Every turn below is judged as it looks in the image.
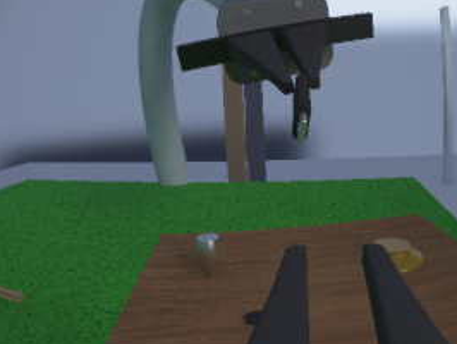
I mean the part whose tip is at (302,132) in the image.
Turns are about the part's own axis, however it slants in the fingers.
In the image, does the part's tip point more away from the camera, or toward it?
Toward
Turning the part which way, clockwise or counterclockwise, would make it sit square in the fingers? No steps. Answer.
Counterclockwise
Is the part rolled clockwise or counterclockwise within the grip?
Clockwise
